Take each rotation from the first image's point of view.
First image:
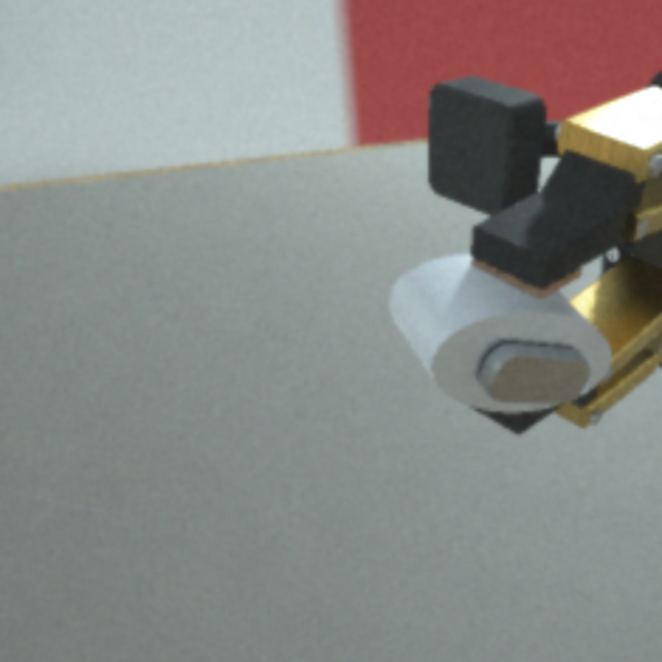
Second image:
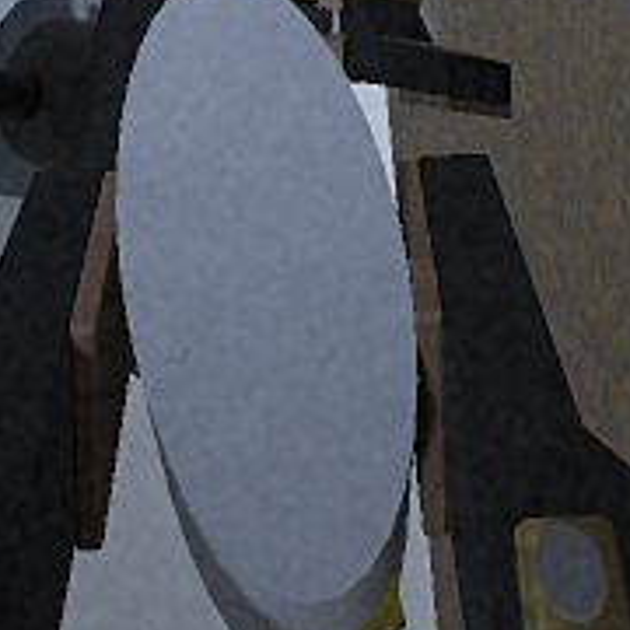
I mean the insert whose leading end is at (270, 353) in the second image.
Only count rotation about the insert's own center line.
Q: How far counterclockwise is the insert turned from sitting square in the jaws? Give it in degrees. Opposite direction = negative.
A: -16.4
